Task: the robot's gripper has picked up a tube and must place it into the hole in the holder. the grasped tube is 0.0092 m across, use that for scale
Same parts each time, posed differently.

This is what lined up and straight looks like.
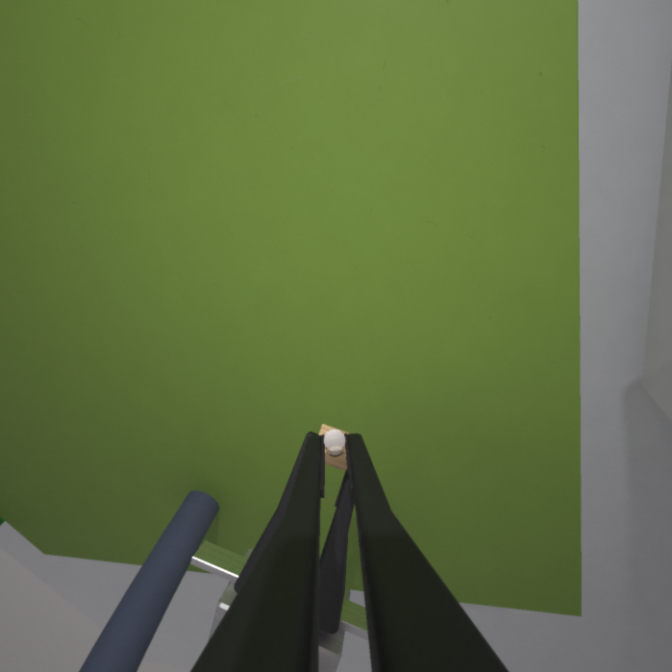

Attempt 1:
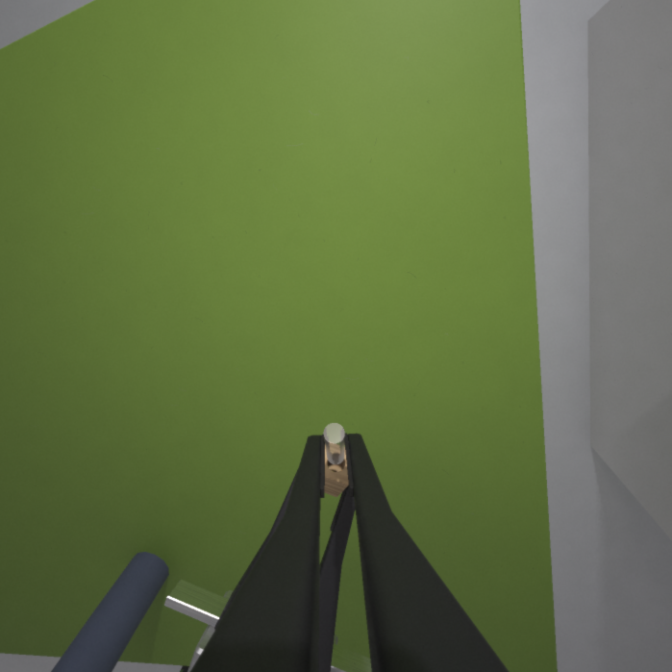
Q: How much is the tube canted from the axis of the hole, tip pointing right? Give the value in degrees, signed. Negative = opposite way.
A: 8
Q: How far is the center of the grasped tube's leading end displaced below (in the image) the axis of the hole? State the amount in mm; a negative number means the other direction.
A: -1
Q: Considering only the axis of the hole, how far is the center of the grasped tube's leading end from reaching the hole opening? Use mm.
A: Can't tell exactly from nearly end-on: probably 5 to 26 mm. A side view would settle it.

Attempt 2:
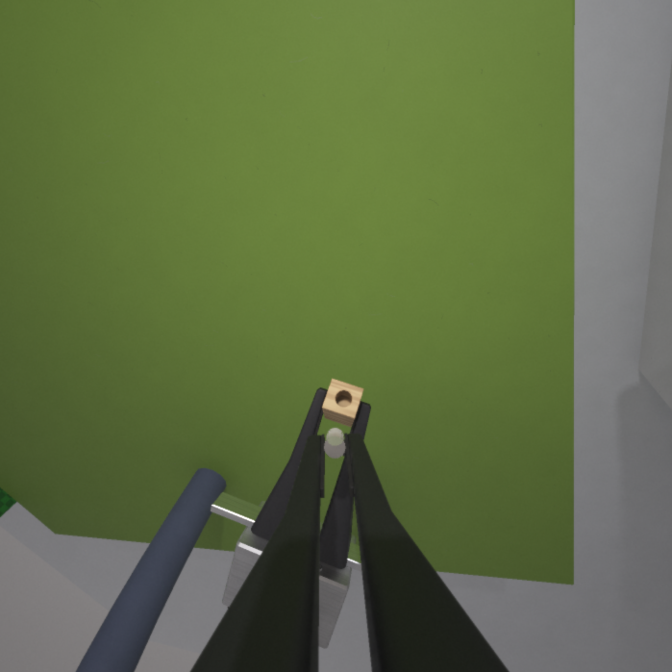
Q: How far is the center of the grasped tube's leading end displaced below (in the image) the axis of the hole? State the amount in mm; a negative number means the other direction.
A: 23
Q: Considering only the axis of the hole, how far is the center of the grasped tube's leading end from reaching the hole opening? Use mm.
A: Can't tell exactly from nearly end-on: probably 8 to 29 mm. A side view would settle it.

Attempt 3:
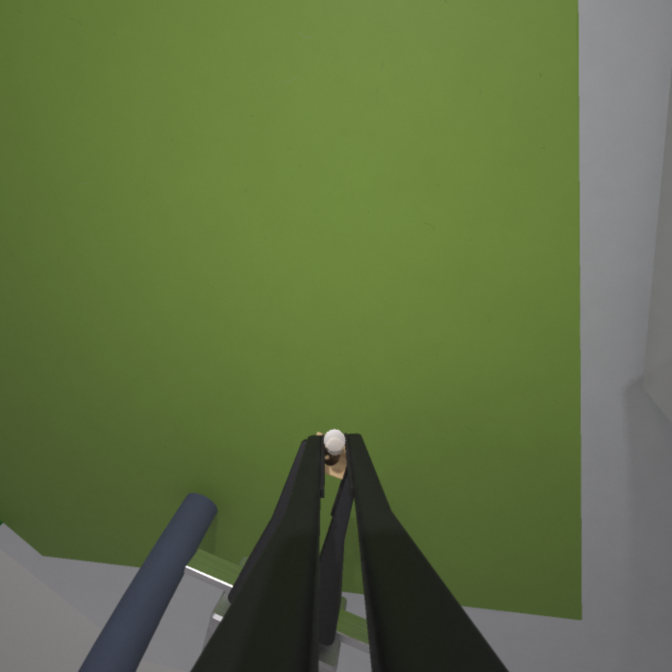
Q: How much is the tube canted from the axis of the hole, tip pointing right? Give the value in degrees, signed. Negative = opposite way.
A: 0
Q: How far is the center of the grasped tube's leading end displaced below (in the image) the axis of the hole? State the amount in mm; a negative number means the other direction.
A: -5
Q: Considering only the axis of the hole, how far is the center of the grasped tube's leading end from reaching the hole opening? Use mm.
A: Can't tell exactly from nearly end-on: probably 0 to 16 mm. A side view would settle it.

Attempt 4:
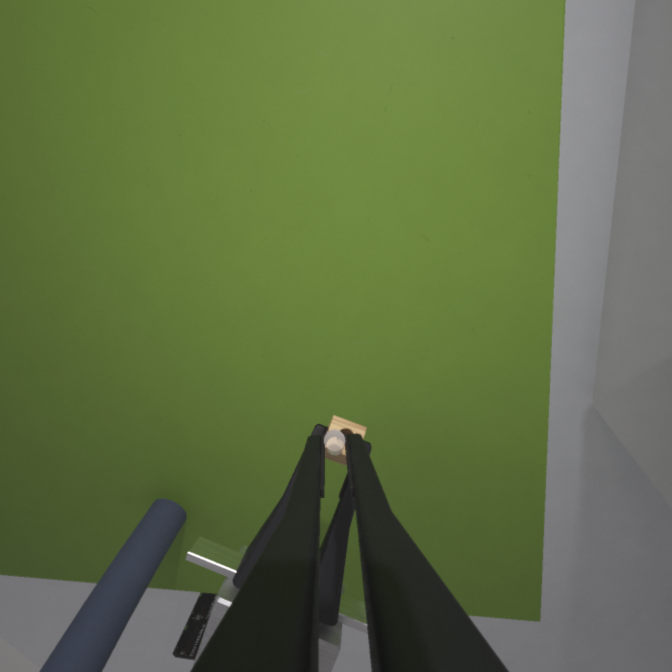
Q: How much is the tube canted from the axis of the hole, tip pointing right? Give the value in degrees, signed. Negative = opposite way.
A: 6
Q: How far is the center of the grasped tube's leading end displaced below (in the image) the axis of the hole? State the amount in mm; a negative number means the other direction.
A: 6
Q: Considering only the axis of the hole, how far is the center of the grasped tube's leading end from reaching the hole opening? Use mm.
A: Can't tell exactly from nearly end-on: probably 2 to 23 mm. A side view would settle it.

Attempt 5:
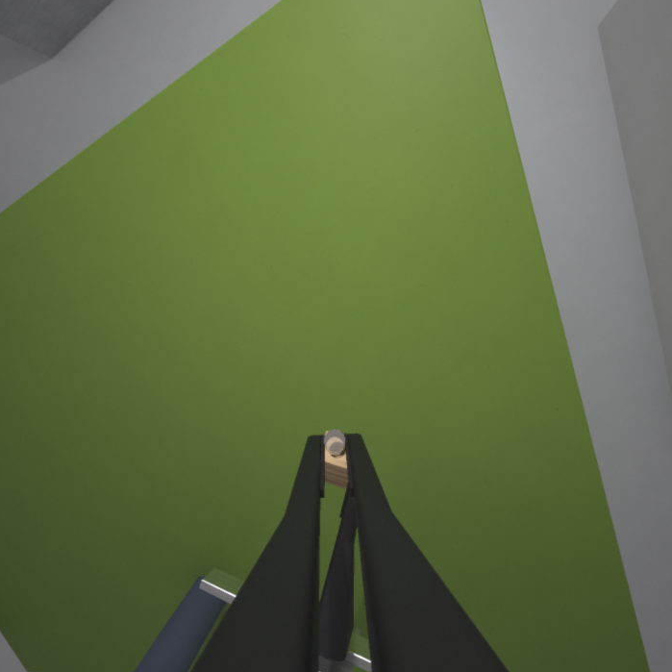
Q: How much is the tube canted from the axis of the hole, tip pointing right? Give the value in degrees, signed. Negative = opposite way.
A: -1
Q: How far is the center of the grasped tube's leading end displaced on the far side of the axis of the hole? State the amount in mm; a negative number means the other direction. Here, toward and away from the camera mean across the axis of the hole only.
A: -8
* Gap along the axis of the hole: 27 mm

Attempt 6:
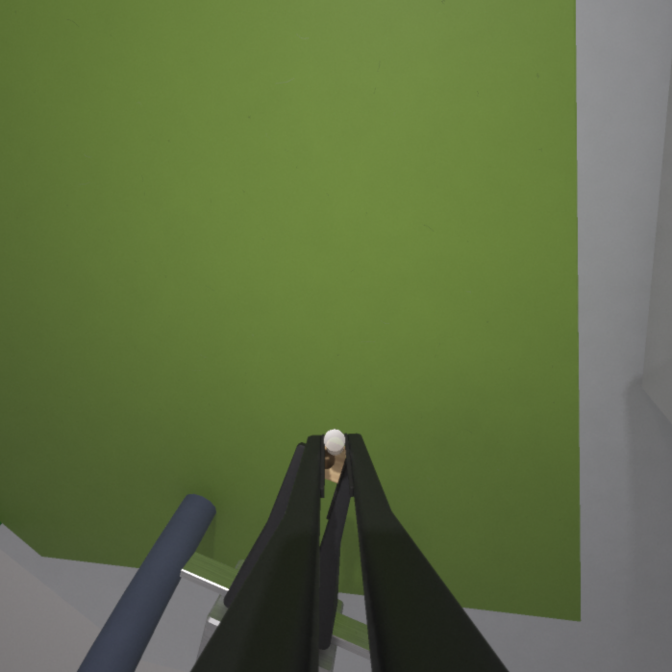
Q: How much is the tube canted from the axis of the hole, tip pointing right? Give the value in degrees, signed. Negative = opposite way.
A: 0
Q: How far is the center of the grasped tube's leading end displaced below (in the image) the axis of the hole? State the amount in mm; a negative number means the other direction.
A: -6
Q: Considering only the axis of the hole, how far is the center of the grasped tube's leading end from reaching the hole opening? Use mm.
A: Can't tell exactly from nearly end-on: probably 0 to 16 mm. A side view would settle it.

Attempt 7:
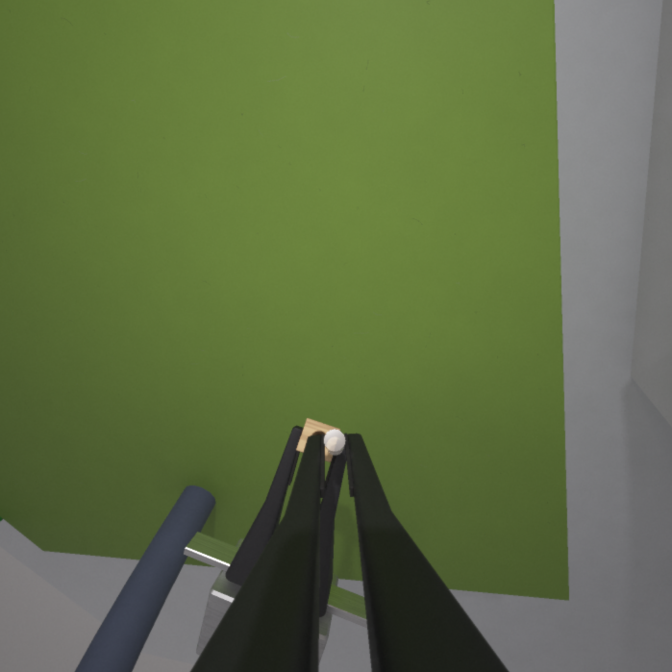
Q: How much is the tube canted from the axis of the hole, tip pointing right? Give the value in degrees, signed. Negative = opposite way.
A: 0
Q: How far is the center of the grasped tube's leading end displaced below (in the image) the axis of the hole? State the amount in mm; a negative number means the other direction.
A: 4
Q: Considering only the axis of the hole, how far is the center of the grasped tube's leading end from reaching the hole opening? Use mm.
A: Can't tell exactly from nearly end-on: probably 5 to 26 mm. A side view would settle it.
